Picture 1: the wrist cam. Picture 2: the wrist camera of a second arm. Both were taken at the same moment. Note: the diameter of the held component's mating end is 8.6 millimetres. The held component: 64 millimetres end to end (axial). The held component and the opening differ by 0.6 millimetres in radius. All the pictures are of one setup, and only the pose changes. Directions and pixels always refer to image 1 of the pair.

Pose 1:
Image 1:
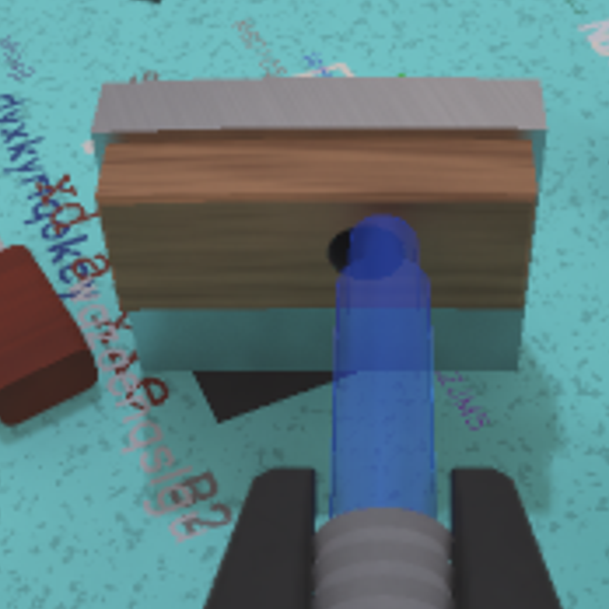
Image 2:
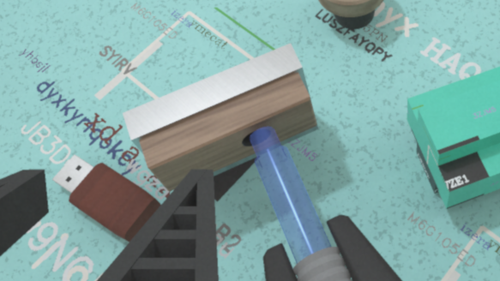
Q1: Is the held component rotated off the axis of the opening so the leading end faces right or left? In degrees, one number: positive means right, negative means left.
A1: 0

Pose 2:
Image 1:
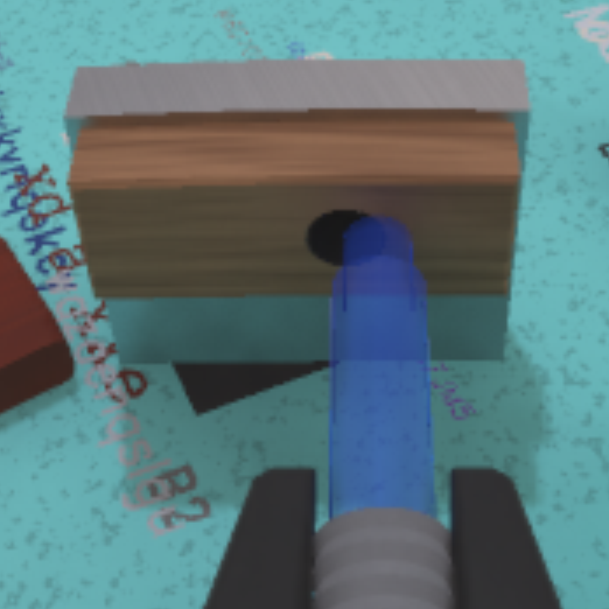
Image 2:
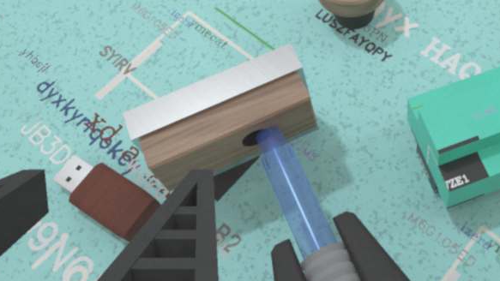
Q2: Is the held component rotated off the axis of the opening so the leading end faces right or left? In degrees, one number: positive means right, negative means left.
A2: -1

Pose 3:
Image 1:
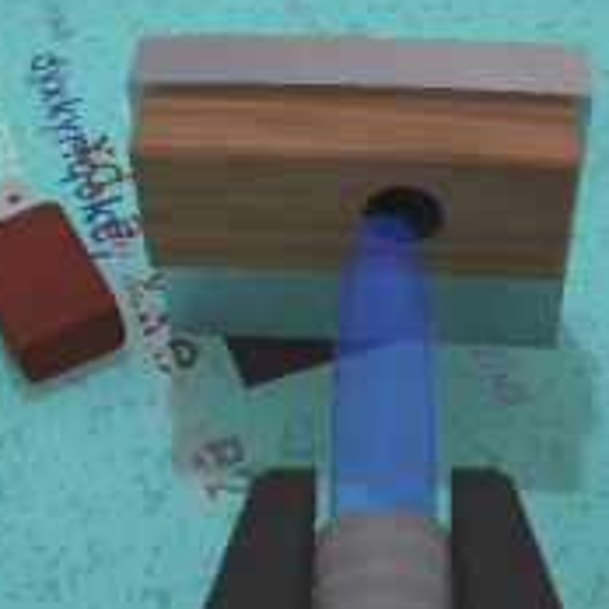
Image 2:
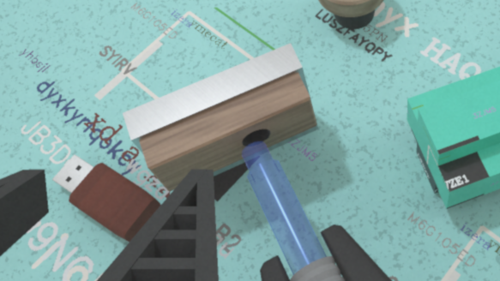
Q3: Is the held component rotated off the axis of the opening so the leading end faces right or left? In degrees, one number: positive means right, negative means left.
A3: -3

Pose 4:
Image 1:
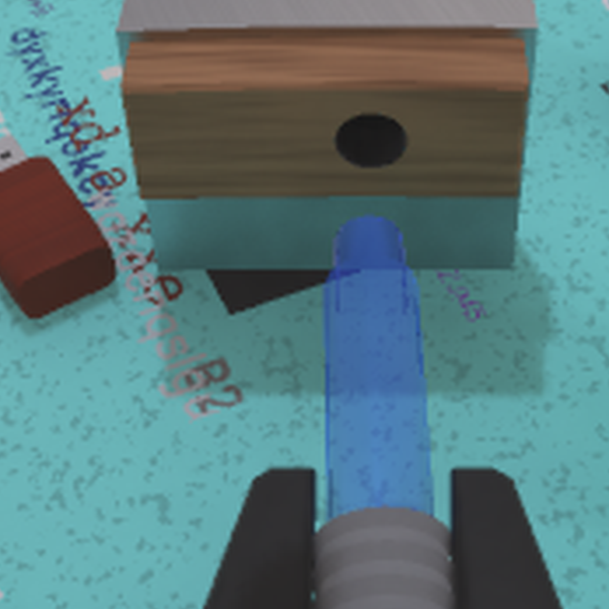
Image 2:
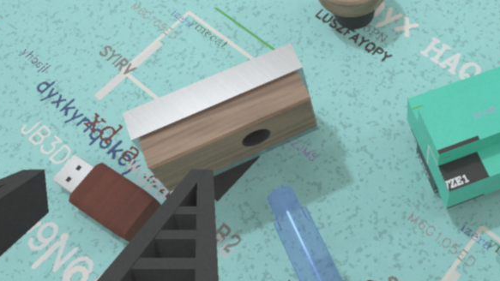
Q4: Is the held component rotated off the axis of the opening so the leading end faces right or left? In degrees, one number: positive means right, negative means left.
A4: -2
